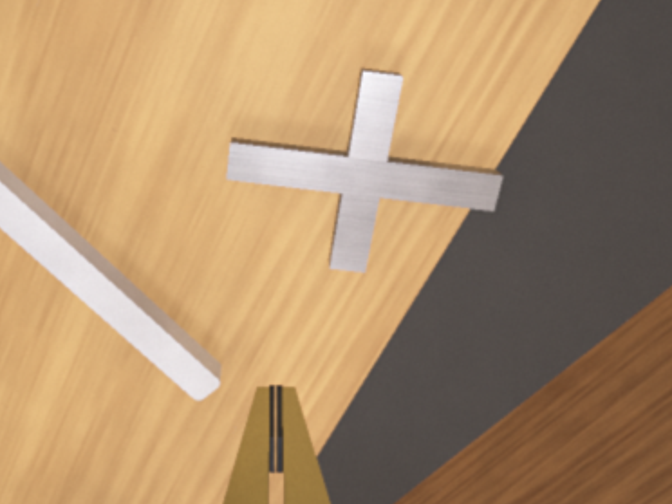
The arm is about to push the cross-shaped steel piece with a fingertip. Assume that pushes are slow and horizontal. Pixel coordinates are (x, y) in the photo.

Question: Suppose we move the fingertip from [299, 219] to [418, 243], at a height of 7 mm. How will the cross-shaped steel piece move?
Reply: It slides, and turns counterclockwise by about 40° (seen from above).
